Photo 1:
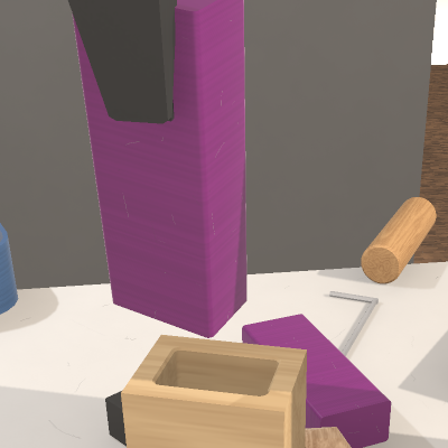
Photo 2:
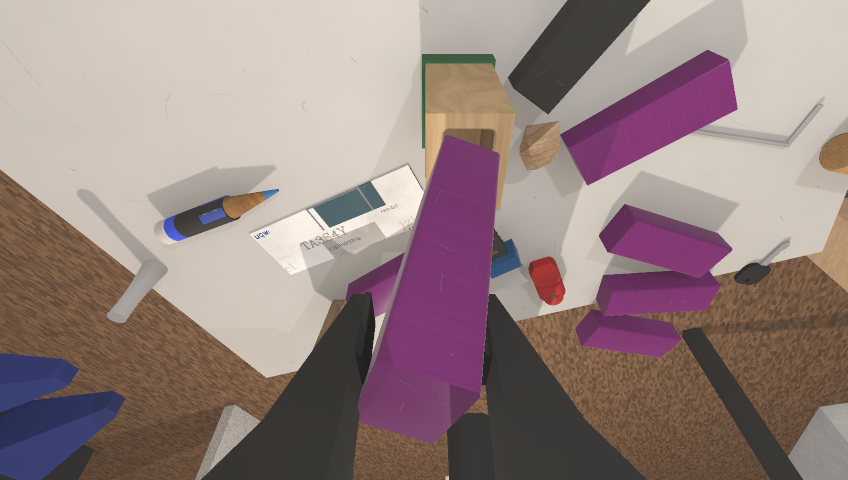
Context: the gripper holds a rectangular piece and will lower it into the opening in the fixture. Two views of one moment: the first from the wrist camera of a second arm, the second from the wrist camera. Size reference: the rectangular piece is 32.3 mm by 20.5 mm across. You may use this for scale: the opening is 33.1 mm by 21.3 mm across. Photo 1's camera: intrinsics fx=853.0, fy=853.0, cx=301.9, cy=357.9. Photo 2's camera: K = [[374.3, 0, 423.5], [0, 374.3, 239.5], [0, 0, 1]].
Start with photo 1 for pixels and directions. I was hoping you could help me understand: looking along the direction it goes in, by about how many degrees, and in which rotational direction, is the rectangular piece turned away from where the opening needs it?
16° clockwise
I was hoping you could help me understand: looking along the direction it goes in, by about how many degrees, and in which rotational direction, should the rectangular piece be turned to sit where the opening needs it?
16° counterclockwise
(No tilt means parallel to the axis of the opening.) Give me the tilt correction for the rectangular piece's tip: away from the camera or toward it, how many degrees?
Toward the camera, 11°
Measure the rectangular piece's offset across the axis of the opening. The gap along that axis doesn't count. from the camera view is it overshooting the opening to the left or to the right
to the left
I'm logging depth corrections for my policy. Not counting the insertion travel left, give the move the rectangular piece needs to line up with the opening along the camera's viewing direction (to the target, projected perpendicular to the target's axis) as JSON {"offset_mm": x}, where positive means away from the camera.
{"offset_mm": 3.1}
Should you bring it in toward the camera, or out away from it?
Out away from it
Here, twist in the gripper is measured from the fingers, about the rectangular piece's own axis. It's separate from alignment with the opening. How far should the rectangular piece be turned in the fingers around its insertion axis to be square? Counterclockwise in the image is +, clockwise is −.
16°
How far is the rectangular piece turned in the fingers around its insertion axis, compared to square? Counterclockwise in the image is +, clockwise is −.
-16°
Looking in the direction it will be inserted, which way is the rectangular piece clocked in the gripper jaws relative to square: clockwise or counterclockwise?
Clockwise
